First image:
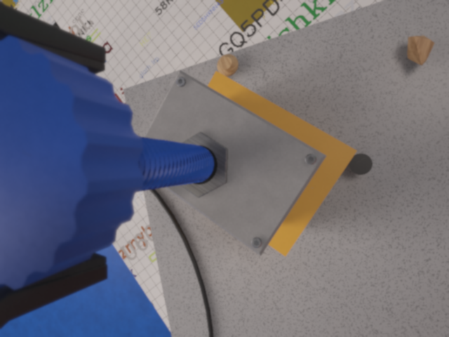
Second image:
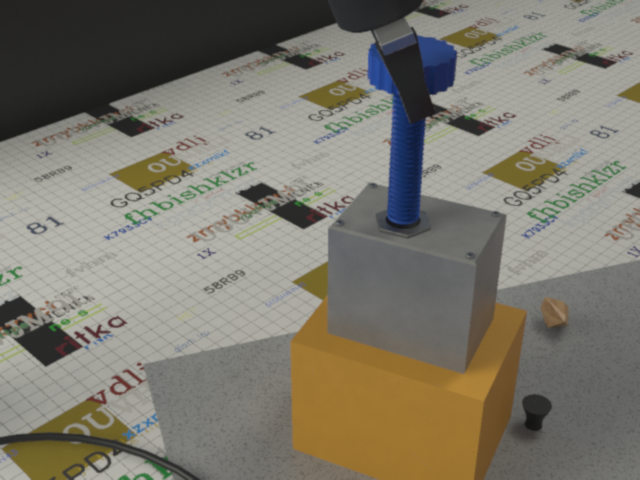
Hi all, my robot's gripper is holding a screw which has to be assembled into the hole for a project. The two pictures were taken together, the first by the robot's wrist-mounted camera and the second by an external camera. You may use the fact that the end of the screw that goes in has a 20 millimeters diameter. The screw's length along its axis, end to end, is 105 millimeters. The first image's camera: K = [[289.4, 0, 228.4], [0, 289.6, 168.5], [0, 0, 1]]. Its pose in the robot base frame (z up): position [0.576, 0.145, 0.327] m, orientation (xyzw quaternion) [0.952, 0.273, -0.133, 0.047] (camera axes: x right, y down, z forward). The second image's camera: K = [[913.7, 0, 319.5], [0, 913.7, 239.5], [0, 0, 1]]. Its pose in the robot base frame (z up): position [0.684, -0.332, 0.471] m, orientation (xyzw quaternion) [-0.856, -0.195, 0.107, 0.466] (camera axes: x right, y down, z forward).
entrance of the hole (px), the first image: [198, 164]
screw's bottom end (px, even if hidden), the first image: [197, 163]
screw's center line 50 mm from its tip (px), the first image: [145, 163]
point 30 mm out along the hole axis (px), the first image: [173, 165]
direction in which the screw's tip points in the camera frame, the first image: [0.28, -0.02, 0.96]
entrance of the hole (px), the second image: [403, 219]
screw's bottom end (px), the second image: [403, 216]
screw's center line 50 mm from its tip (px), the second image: [407, 142]
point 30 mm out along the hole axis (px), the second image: [405, 176]
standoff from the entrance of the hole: 2.1 mm
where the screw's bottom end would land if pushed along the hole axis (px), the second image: [402, 219]
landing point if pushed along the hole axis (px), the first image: [198, 163]
